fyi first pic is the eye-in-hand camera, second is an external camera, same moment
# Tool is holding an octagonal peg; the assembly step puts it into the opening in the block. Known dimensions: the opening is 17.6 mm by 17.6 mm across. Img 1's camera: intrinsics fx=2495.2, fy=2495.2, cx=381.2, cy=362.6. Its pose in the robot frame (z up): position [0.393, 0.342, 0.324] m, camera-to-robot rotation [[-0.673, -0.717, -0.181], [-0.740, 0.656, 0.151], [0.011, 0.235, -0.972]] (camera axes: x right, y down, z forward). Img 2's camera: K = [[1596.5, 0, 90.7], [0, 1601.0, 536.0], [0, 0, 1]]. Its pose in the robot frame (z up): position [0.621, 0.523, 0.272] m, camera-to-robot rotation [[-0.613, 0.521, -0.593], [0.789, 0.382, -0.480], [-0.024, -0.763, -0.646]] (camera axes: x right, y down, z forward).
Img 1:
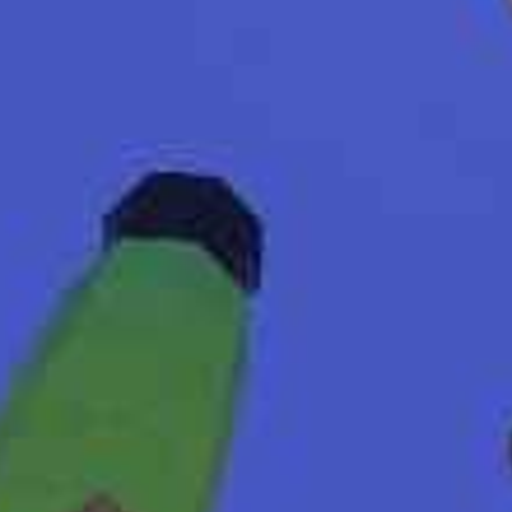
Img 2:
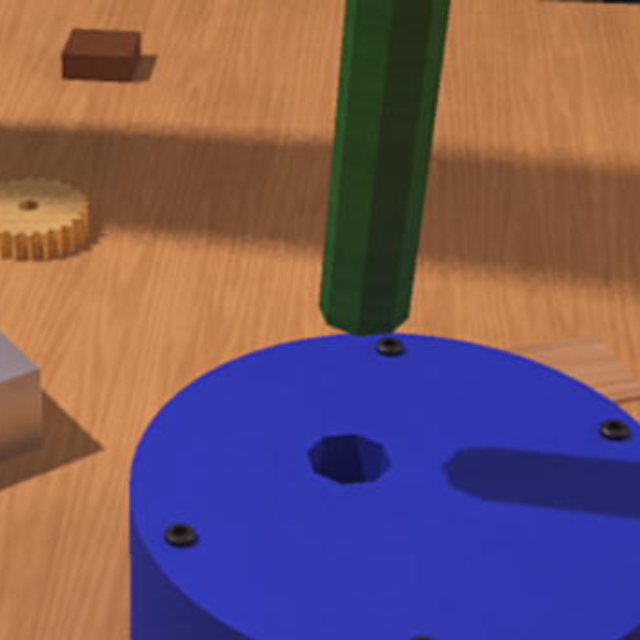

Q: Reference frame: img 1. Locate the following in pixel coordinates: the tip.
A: [156, 329]

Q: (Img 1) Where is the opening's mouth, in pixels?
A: [181, 252]

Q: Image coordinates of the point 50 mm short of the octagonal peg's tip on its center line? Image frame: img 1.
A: [98, 479]

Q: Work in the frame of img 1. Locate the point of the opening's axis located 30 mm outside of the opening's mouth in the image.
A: [161, 311]

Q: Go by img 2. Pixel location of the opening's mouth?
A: [348, 458]

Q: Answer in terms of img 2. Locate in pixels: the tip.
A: [363, 312]

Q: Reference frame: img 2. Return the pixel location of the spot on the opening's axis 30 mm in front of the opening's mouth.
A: [360, 344]

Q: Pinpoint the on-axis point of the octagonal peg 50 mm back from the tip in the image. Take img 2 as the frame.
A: [388, 83]

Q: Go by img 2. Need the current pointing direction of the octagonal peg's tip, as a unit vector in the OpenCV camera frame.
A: [0.02, 0.76, 0.65]

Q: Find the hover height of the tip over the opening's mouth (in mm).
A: 37.9 mm

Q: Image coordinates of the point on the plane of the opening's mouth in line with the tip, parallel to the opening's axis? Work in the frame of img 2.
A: [348, 458]

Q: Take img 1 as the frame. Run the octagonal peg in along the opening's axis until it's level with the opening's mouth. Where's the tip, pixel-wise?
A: [182, 252]
